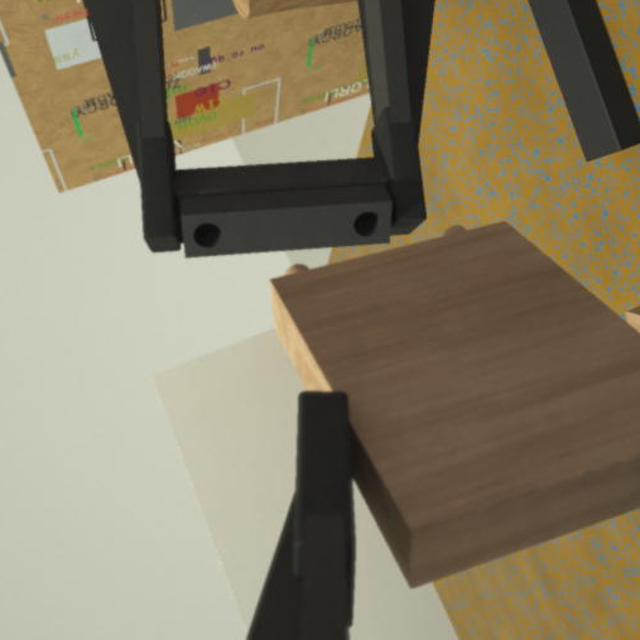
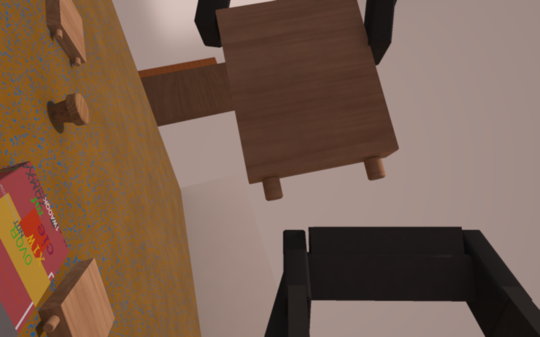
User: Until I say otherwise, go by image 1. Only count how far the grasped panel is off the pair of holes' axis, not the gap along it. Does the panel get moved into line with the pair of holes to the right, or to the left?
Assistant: left
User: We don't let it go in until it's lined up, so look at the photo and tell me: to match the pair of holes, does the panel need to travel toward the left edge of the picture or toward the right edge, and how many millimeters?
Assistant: Toward the left edge, 18.0 mm
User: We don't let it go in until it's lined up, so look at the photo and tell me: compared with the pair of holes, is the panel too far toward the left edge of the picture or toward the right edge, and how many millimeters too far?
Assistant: Toward the right edge, 18.0 mm
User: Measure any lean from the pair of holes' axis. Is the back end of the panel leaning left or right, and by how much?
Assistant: Right, 11.0°
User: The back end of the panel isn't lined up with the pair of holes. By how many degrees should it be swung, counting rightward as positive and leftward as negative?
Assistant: -11.0°
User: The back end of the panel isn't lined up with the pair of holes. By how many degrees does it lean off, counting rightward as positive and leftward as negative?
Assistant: +11.0°
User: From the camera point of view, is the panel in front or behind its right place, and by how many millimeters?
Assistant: Behind, 5.8 mm
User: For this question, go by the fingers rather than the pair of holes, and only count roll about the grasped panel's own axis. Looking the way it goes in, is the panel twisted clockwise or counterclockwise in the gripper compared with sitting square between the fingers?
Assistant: It's twisted counterclockwise in the gripper.
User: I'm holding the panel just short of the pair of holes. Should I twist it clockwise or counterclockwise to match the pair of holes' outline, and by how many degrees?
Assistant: Clockwise, 3.8 degrees.
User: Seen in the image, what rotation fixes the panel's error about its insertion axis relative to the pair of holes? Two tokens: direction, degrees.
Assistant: clockwise 3.8
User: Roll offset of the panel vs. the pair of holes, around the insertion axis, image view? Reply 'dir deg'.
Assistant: ccw 3.8
